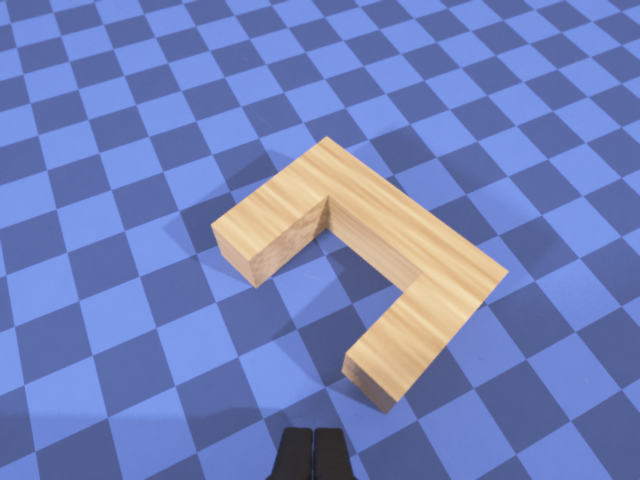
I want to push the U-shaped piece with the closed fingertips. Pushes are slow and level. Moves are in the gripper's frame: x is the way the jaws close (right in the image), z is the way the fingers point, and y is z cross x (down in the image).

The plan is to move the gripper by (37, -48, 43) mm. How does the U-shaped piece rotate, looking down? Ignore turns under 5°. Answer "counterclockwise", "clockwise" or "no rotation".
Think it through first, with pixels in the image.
The push goes from (312, 453) to (411, 270).
In the image, it goes mostly up.
The center of mass is at (363, 253).
The push's line passes right of the center of mass.
Pushing up, right of the center of mass, turns it counterclockwise.
Answer: counterclockwise
